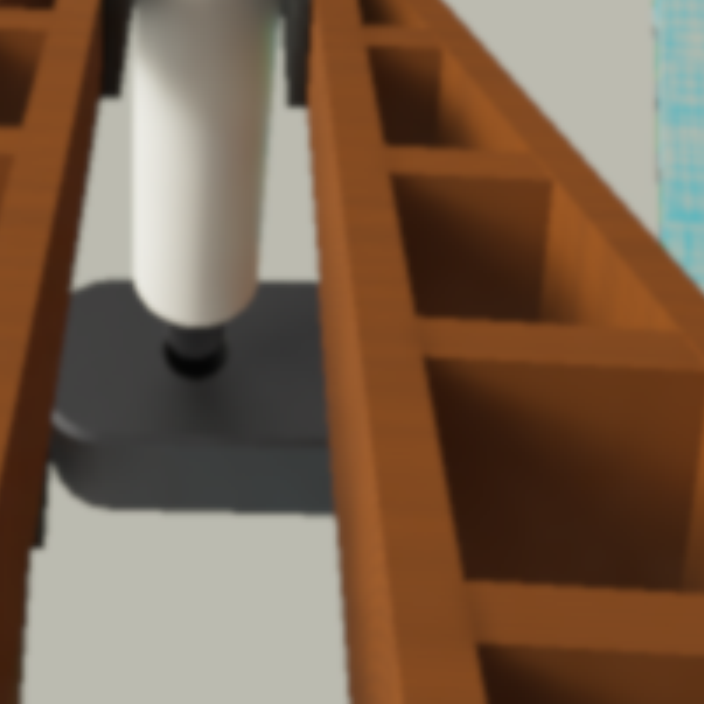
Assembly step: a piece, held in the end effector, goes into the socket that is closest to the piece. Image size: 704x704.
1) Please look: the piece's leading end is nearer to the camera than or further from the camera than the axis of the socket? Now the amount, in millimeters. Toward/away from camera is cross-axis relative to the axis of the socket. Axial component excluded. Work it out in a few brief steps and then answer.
Tip at (194, 330), socket at (196, 349)
Gap along the axis ≈ 6.0 mm
Pushed straight in, it lands at (196, 360)
Its miss has a component of 10.5 px nearer to the camera
Scale that way ≈ 8.14 px/mm
Offset = 10.5 / 8.14 = 1.3 mm
Answer: 1.3 mm nearer
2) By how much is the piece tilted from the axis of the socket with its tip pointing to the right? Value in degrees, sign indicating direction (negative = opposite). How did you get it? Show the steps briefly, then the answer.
Tip at (194, 330)
50 mm back along its center line: (206, 31)
If it were straight, that would be at (171, 32)
The difference has a component of 34.9 px to the right
At about 10.8 px/mm, that's 34.9 / 10.8 = 3.2 mm
Its back end leans asin(3.2 / 50) = 4° that way, so its tip points to the left
Answer: -4
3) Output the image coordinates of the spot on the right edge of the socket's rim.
(227, 347)
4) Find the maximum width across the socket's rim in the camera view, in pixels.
62
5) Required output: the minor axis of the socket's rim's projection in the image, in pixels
56
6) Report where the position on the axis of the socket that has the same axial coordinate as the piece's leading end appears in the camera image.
(194, 320)
